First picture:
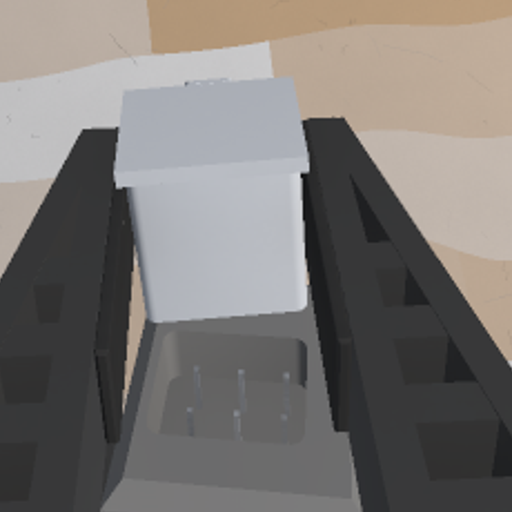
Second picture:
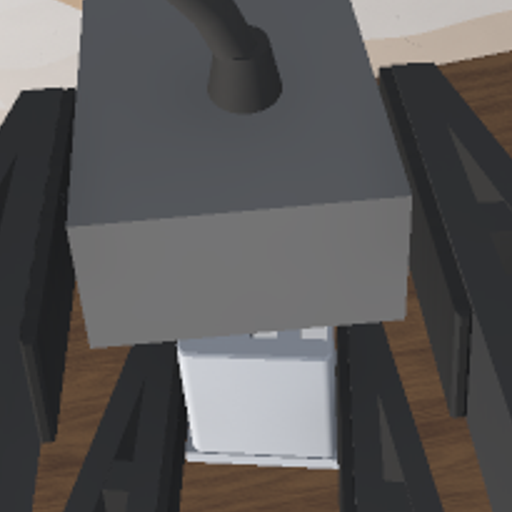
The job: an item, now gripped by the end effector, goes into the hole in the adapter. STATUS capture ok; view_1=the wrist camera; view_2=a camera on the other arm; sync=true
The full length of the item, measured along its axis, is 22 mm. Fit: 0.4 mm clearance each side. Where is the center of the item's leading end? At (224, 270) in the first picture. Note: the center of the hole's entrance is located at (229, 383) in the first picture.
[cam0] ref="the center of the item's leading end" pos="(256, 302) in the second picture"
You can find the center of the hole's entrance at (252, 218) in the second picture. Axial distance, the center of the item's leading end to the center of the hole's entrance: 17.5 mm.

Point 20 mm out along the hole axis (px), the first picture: (221, 266)
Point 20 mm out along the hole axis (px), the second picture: (258, 329)
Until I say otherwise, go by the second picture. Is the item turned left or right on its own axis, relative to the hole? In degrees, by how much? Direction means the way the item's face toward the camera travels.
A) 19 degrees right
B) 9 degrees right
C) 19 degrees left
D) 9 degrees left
D
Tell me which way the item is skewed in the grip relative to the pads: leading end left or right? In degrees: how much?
Left, 3 degrees
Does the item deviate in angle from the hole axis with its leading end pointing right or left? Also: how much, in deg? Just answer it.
Left, 2 degrees
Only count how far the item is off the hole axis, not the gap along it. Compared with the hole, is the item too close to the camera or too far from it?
Too far
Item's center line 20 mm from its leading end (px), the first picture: (211, 137)
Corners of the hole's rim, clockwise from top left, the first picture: (165, 329), (307, 338), (304, 446), (143, 432)
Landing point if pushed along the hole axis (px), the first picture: (231, 371)
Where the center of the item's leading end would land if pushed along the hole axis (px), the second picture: (250, 205)
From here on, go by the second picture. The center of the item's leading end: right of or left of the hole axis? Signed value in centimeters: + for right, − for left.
-0.01
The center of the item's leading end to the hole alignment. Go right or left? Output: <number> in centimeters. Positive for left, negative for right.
-0.01
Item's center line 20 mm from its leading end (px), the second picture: (265, 398)
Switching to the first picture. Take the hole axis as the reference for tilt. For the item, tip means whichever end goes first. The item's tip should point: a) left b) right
a
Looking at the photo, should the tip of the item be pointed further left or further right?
It should be pointed further left.
